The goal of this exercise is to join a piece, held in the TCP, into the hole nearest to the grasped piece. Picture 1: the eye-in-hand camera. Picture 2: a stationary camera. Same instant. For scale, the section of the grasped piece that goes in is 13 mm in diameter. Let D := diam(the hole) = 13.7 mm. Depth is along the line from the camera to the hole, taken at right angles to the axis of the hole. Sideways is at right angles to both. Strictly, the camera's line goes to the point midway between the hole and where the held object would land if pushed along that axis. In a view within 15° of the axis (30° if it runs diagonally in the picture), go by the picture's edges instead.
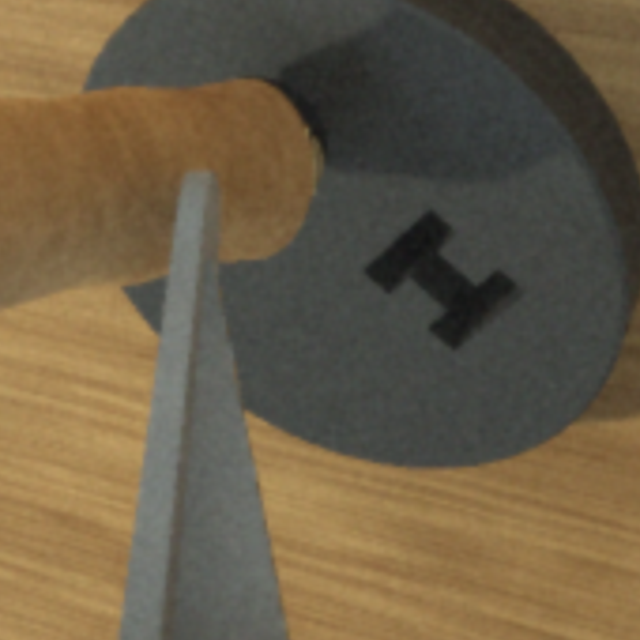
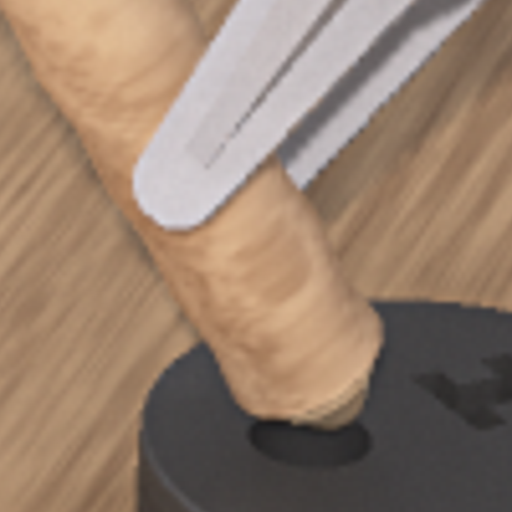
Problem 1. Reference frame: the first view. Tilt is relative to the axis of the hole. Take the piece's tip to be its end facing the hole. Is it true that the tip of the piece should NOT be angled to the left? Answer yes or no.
no
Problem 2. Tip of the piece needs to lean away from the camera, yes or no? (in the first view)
No
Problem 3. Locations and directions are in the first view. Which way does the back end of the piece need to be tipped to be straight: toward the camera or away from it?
The back end needs to be tipped away from the camera.
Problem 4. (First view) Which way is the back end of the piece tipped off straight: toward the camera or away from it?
The back end is tipped toward the camera.
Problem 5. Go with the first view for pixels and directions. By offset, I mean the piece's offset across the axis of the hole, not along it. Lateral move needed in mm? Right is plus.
-5 mm
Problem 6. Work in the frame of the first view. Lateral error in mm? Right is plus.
5 mm
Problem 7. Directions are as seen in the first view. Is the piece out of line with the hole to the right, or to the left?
right
